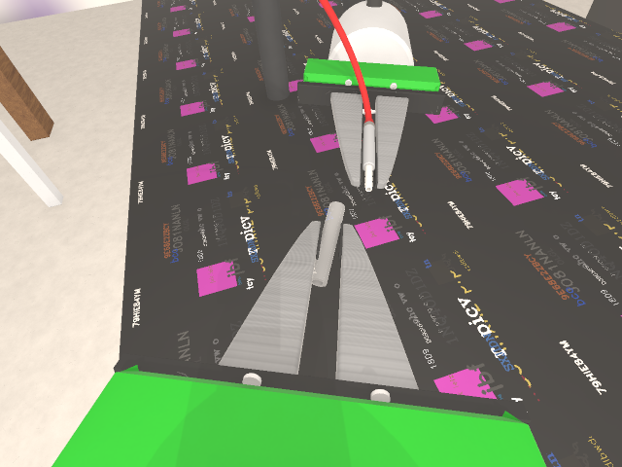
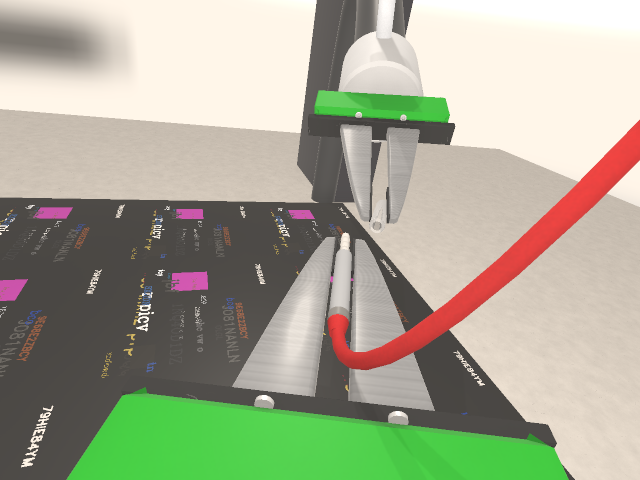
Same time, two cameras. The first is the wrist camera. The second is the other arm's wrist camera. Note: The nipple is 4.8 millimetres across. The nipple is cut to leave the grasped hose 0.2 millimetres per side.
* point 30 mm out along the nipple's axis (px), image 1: (368,227)
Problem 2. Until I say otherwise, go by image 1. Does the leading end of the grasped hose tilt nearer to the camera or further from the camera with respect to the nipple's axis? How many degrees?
8.8° nearer
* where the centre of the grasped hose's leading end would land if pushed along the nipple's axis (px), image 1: (339,187)
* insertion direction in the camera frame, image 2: [-0.10, 0.48, -0.87]
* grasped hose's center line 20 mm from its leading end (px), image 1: (329,236)
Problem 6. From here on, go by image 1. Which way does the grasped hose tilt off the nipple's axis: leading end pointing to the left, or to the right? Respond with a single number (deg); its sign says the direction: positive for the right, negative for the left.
8.2
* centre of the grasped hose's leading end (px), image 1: (337,206)
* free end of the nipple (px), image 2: (345,235)
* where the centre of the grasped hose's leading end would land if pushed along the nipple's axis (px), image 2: (377,239)
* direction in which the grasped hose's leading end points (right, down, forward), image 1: [0.24, -0.82, 0.53]
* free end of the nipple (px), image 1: (368,189)
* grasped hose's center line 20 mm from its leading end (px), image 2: (379,216)
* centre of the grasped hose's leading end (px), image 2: (376,226)
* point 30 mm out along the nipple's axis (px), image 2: (347,211)
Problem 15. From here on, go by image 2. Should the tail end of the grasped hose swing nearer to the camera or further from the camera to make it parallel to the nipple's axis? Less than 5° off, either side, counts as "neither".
nearer
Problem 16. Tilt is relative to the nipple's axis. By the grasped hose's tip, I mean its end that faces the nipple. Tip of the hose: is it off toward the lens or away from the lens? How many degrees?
Toward the lens, 10.0°
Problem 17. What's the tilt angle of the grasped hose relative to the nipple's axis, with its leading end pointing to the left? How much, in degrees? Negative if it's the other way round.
6.6
